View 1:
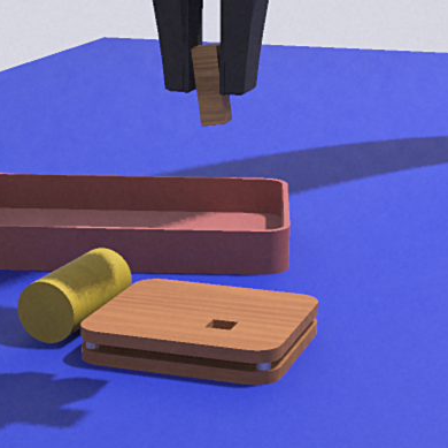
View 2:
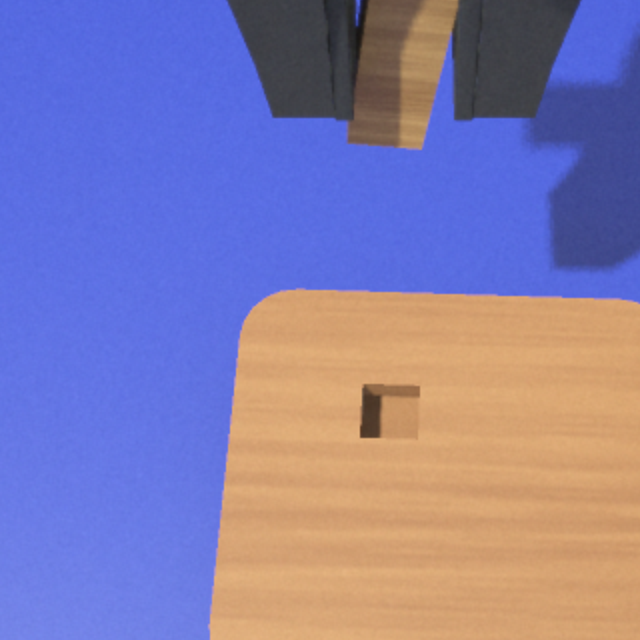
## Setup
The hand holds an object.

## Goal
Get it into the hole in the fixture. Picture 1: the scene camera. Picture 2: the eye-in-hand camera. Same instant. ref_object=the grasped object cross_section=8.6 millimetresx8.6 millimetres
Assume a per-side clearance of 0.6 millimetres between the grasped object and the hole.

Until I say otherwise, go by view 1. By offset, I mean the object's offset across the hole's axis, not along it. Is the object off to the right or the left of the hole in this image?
The left
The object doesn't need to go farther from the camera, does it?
Yes, it does.
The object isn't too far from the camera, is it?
No, it isn't.
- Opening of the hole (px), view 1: (221, 324)
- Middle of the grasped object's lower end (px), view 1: (216, 123)
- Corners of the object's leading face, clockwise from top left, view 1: (201, 126), (208, 121), (232, 119), (225, 124)
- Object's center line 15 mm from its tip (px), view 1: (211, 77)
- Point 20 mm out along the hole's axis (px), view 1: (221, 272)
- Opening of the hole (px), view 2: (390, 411)
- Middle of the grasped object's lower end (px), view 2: (384, 117)
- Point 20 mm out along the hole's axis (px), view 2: (388, 363)
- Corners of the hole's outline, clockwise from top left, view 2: (362, 383), (419, 385), (418, 439), (359, 437)
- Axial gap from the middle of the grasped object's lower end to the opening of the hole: 74.2 mm
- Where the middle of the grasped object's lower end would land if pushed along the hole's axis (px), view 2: (390, 372)
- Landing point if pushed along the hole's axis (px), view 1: (215, 330)
